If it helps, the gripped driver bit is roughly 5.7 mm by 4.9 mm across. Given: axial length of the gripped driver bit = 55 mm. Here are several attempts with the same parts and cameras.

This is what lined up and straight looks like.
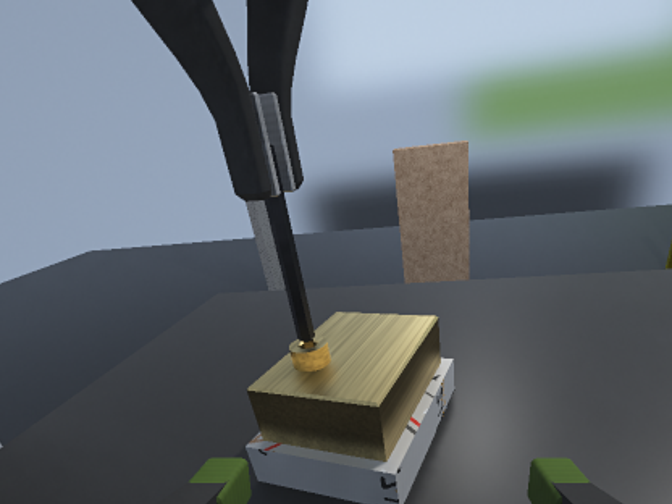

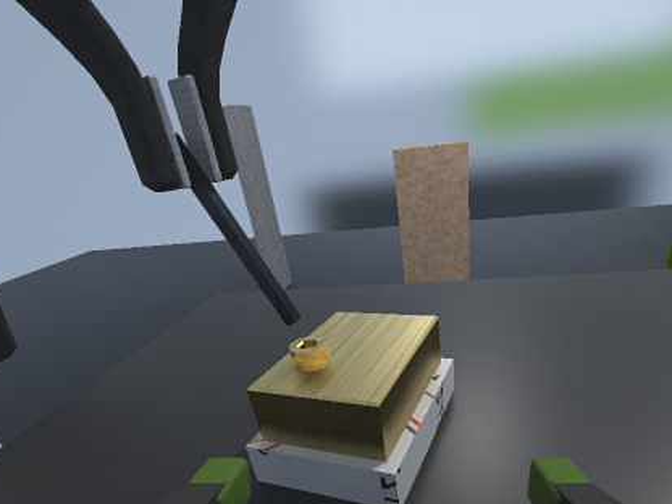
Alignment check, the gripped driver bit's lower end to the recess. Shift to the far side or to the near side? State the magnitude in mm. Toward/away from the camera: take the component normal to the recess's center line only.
far side, 3.5 mm
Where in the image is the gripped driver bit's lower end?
[294, 321]
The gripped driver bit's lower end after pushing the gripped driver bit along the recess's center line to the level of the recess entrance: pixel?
[301, 350]
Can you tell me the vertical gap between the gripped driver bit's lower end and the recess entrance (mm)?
9.9 mm

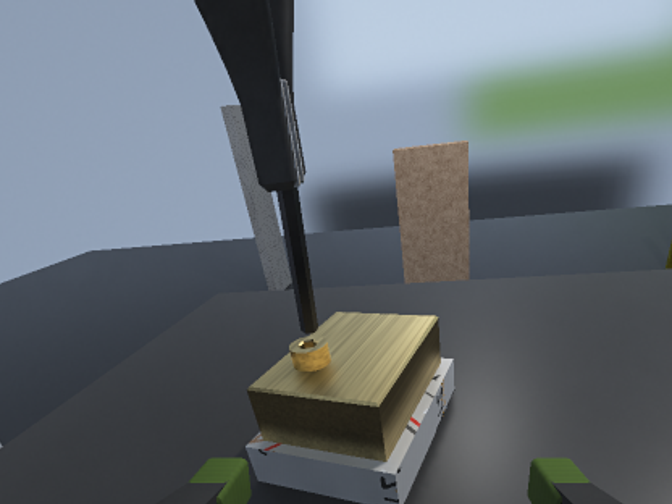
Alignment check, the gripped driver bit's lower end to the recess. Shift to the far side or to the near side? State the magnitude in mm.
near side, 0.3 mm
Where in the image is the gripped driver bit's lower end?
[309, 330]
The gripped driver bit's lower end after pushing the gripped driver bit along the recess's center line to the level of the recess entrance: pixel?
[312, 342]
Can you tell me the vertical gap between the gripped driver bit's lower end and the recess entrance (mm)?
4.5 mm

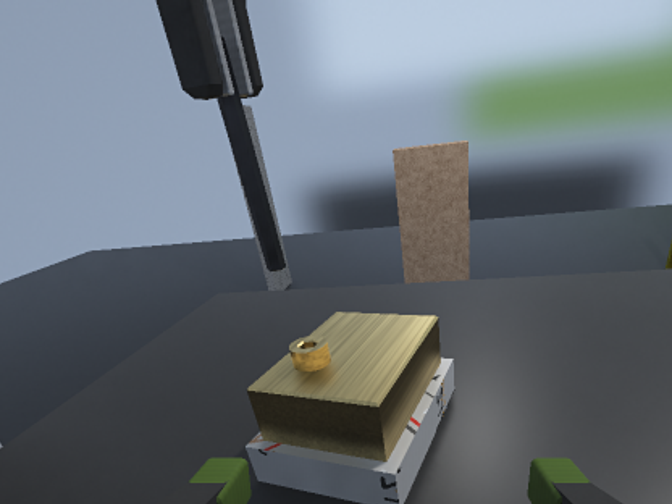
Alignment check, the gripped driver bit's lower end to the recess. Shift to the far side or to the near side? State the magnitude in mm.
near side, 2.6 mm
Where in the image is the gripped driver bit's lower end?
[277, 269]
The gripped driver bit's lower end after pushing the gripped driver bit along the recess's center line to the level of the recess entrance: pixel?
[295, 343]
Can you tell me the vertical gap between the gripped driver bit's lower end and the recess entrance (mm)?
24.9 mm

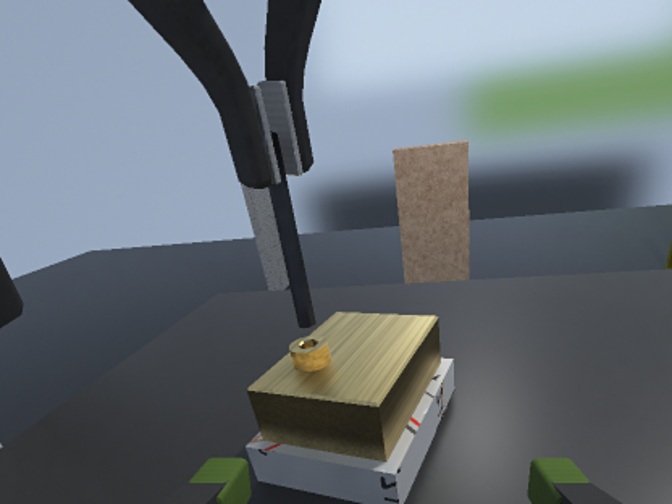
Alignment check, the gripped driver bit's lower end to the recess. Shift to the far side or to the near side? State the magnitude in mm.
near side, 1.0 mm
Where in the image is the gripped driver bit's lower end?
[307, 326]
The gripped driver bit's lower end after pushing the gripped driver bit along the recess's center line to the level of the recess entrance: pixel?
[311, 342]
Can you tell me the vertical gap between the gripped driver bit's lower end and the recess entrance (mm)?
5.6 mm

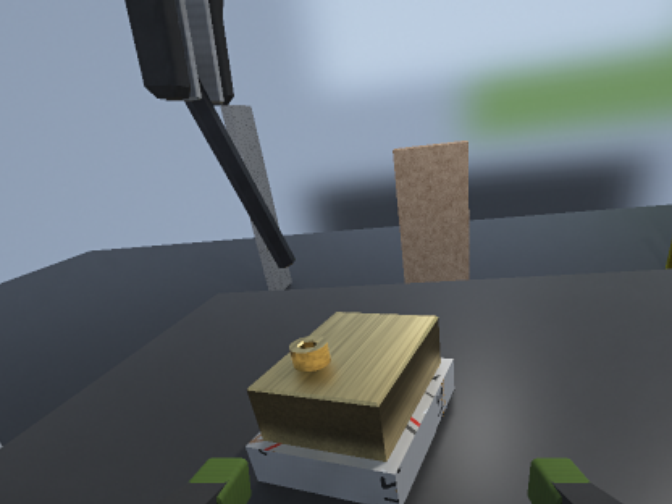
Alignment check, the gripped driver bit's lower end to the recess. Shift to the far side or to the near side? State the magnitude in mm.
near side, 1.4 mm
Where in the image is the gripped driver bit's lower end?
[287, 264]
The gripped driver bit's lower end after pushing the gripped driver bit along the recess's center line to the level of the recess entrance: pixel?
[305, 342]
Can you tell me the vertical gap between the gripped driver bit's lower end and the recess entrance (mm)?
26.0 mm

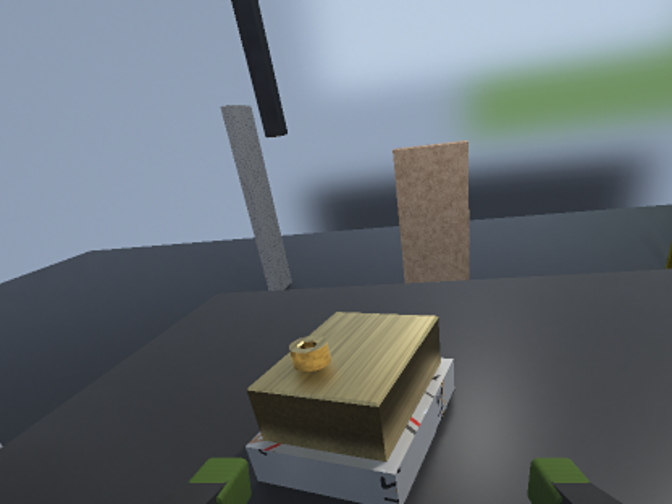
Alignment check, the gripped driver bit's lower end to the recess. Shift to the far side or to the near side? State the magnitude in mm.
far side, 3.1 mm
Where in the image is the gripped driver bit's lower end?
[277, 136]
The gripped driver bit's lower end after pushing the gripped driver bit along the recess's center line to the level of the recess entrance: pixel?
[321, 345]
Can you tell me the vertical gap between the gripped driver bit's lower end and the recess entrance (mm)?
58.8 mm

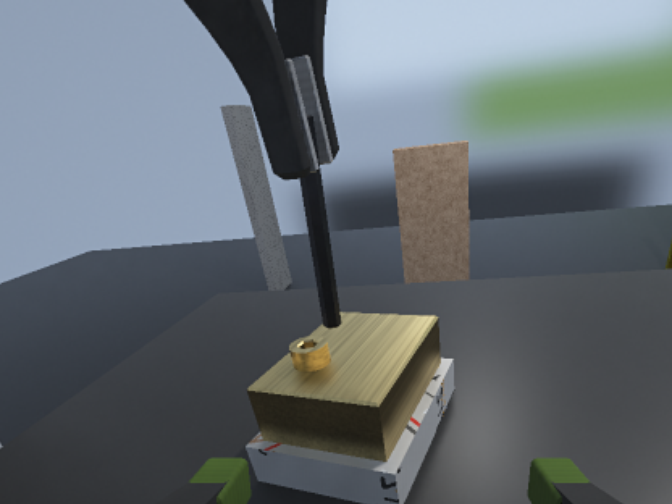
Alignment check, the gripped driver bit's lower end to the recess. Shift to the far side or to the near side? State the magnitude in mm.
far side, 6.0 mm
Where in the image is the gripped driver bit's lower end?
[332, 325]
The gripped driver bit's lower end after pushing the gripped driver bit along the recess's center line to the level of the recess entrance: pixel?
[336, 346]
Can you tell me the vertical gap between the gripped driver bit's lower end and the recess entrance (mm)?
7.2 mm
